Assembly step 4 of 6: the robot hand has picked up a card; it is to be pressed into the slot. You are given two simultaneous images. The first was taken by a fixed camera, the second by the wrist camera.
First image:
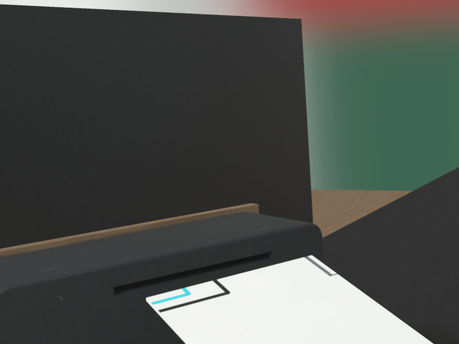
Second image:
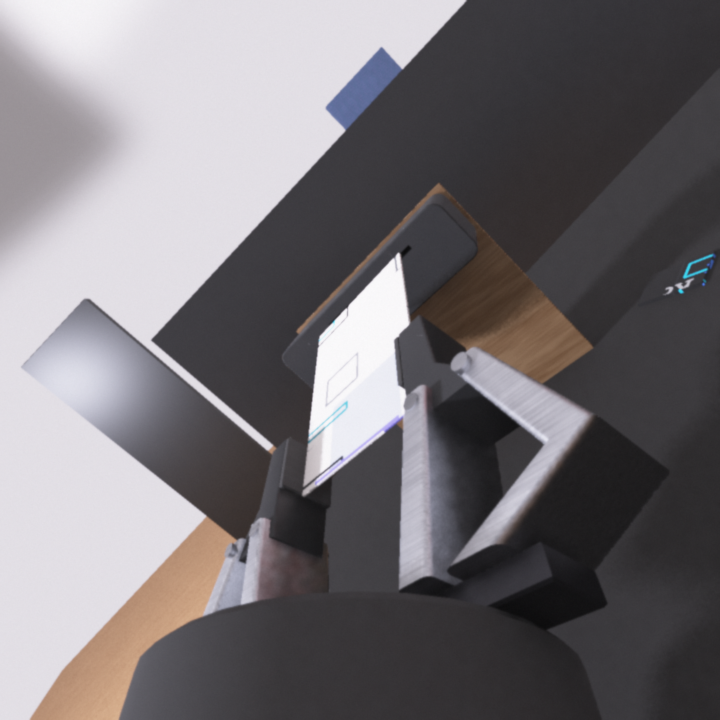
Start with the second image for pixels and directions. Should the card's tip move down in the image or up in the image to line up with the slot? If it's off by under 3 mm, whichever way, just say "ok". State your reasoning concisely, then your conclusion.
Leading end at [357, 298], slot at [368, 288]
Gap along the axis ≈ 18.4 mm
Pushed straight in, it lands at [365, 285]
Its miss has a component of 2.8 px up in the image
Scale that way ≈ 2.07 px/mm
Offset = 2.8 / 2.07 = 1.4 mm
=> ok

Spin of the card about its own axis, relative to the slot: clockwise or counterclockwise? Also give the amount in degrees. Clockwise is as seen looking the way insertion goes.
Counterclockwise, 2 deg

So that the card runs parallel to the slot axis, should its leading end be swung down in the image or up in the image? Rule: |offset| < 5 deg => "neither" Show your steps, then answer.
Leading end at [357, 298]
50 mm back along its center line: [357, 373]
If it were straight, that would be at [328, 343]
The difference has a component of 30.5 px down in the image
At about 2.62 px/mm, that's 30.5 / 2.62 = 11.6 mm
Its tail end leans asin(11.6 / 50) = 13° that way, so its leading end points up in the image
=> Down

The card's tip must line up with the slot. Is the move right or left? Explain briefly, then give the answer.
Leading end at [357, 298], slot at [368, 288]
Gap along the axis ≈ 18.4 mm
Pushed straight in, it lands at [365, 285]
Its miss has a component of 2.7 px left
Scale that way ≈ 2.11 px/mm
Offset = 2.7 / 2.11 = 1.3 mm
=> Right

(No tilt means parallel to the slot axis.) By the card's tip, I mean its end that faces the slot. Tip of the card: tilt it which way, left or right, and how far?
11° to the right
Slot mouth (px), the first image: [198, 272]
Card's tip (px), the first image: [233, 276]
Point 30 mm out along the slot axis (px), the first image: [258, 290]
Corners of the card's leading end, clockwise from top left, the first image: [150, 296], [307, 255], [307, 258], [150, 299]
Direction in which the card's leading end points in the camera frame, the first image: [-0.52, -0.36, 0.77]
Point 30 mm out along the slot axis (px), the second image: [355, 310]
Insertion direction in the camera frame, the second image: [0.20, -0.43, 0.88]
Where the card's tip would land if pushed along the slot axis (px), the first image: [198, 265]
